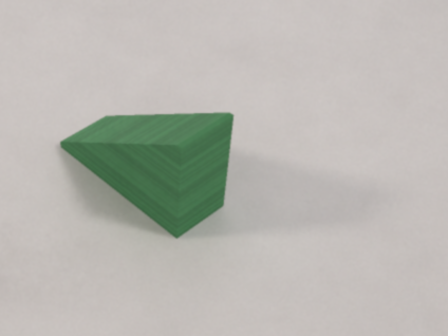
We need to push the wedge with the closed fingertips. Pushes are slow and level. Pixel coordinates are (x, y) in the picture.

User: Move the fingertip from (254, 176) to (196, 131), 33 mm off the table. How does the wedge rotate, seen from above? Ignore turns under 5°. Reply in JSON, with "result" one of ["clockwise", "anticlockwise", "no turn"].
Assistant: {"result": "anticlockwise"}
